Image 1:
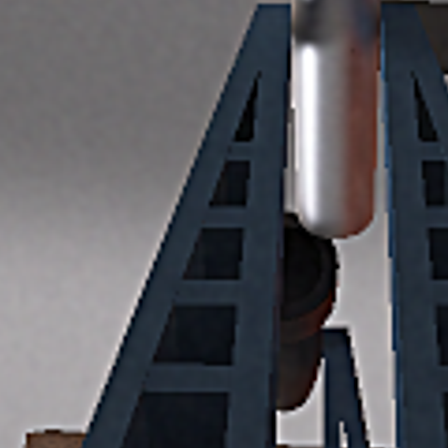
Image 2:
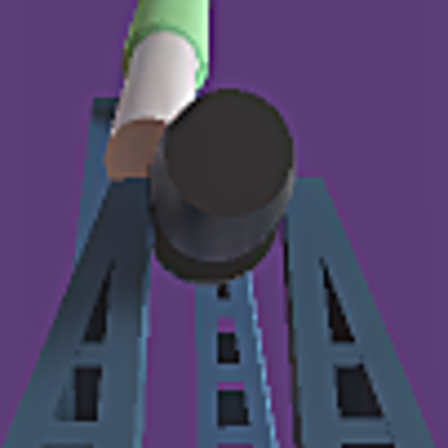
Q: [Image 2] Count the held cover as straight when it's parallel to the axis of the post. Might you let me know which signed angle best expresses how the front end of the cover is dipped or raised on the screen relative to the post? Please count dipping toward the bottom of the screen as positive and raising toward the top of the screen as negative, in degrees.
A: +20.3°
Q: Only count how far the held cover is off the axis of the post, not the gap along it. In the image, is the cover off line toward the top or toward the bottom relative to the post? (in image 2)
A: Toward the bottom
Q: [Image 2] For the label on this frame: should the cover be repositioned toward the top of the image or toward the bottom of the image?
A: Top
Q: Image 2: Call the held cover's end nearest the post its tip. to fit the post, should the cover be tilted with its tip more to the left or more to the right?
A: right
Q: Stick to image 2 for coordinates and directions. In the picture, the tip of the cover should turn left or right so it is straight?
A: right
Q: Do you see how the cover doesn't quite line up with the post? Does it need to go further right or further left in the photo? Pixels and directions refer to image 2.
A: It needs to go further left.
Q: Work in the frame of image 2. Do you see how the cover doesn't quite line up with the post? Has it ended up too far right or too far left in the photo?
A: It's ended up too far right.
